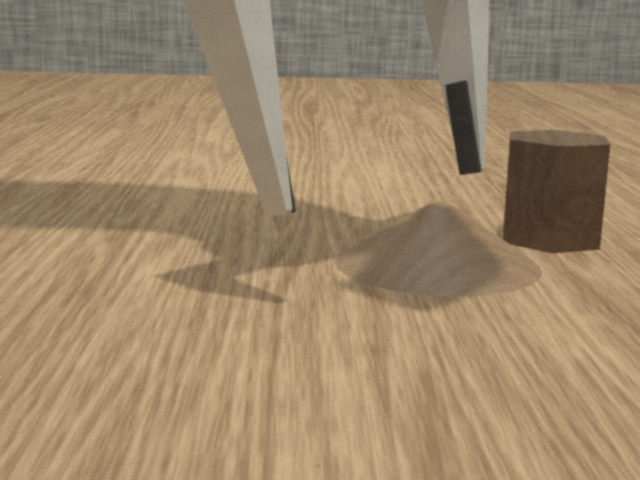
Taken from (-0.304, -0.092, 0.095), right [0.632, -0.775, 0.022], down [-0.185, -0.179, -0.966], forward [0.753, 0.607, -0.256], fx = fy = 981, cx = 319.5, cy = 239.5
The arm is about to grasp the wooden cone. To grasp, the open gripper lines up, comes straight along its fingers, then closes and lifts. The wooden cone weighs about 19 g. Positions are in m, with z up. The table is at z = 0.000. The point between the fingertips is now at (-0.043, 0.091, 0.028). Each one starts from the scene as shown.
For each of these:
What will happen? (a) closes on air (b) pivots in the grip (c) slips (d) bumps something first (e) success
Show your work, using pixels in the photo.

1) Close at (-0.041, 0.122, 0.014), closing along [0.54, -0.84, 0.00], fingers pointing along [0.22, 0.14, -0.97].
Open fingertips: (188, 208) and (450, 221)
Their height above the table: 0.014 m
Way in: a finger hits the wooden cone at (453, 207).
Answer: d

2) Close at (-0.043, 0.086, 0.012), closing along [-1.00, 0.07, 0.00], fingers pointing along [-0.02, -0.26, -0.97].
Open fingertips: (295, 266) and (475, 217)
Their height above the table: 0.012 m
Way in: clear.
The fingers overlap it by 0.009 m from their tips.
They meet a corner or a slope.
That's too steep for friction to hold.
Answer: c
